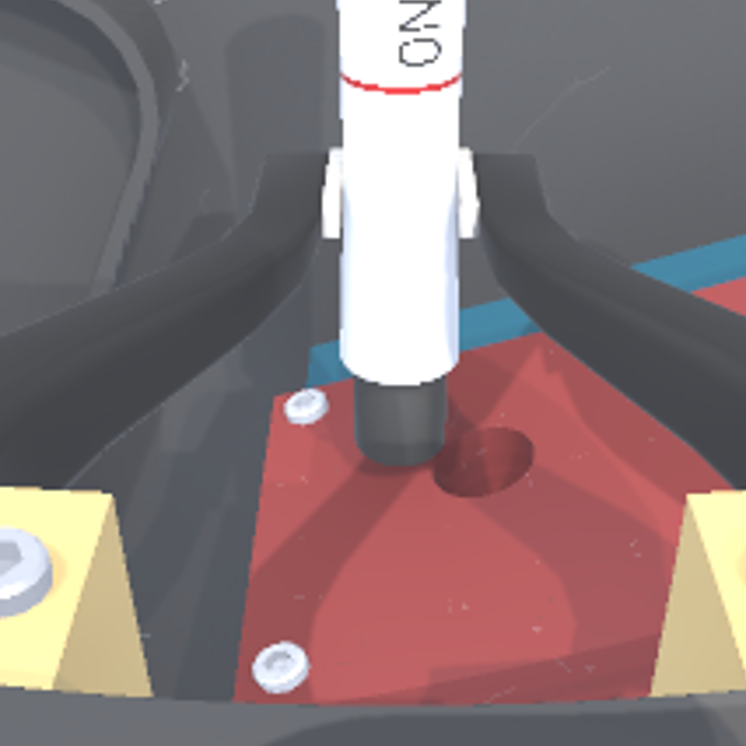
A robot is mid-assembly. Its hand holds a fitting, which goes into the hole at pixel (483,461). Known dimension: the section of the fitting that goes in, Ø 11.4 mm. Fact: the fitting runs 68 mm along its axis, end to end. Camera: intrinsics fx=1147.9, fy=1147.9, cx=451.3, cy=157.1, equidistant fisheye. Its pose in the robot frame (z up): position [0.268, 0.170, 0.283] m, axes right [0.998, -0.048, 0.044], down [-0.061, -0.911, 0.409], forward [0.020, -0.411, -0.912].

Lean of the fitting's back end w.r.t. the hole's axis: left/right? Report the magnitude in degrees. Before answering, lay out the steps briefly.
Leading end at (399, 440)
50 mm back along its center line: (401, 55)
If it were straight, that would be at (267, 78)
The difference has a component of 134.0 px right
At about 9.41 px/mm, that's 134.0 / 9.41 = 14.2 mm
Its back end leans asin(14.2 / 50) = 16° that way, so its leading end points left
So: Right, 16°
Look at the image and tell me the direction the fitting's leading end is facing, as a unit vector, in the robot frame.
[-0.07, -1.00, 0.03]
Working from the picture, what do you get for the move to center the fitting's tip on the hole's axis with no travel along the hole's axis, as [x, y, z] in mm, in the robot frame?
[9.5, 2.1, 4.4]
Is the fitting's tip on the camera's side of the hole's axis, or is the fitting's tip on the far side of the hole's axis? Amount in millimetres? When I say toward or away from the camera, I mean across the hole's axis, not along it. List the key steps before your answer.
Leading end at (399, 440), hole at (483, 461)
Gap along the axis ≈ 2.8 mm
Pushed straight in, it lands at (406, 456)
Its miss has a component of 29.9 px away from the camera
Scale that way ≈ 4.91 px/mm
Offset = 29.9 / 4.91 = 6.1 mm
So: Far side, 6.1 mm
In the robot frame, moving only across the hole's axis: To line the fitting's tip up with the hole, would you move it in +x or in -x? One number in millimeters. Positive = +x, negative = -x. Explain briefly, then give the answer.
Move right ≈ 8.8 mm, along [0.96, 0.21, -0.18]
Move away from the camera ≈ -6.1 mm, along [-0.17, -0.04, -0.98]
x: 8.8 × 0.96 + -6.1 × -0.17 = 9.5 mm
So: 9.5
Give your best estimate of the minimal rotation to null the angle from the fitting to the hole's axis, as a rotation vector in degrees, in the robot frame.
[2, 0, 16]
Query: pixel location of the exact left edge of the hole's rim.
(433, 479)
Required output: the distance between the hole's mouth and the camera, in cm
14.2 cm
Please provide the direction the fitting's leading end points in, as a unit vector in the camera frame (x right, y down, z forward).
[-0.02, 0.93, 0.38]
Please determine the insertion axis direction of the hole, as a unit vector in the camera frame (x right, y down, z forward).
[0.26, 0.88, 0.41]
